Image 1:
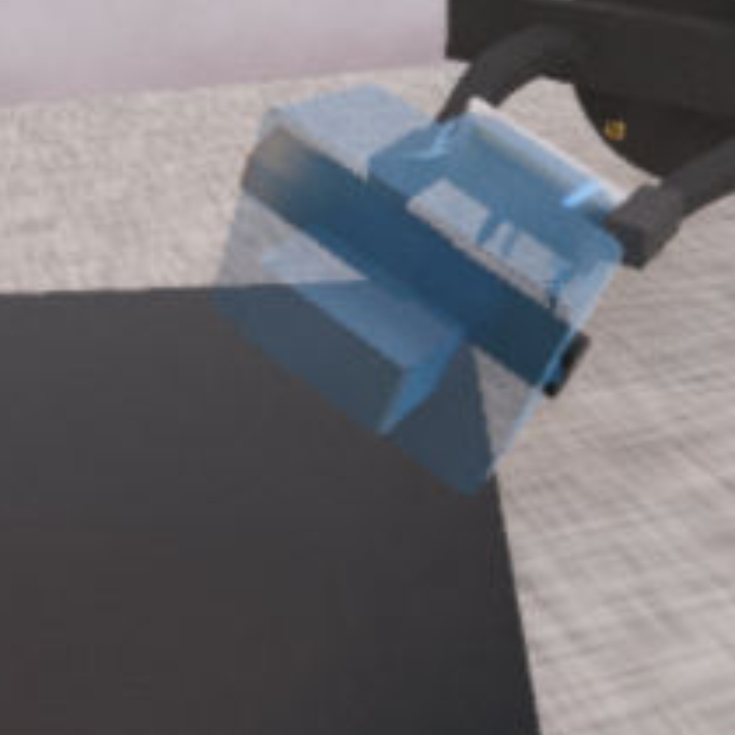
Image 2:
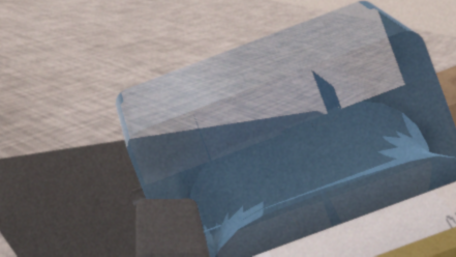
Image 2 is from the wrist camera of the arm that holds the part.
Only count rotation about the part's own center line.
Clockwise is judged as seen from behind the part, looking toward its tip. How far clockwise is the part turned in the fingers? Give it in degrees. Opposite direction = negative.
-20

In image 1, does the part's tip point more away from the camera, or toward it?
Toward

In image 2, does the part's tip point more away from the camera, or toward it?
Away
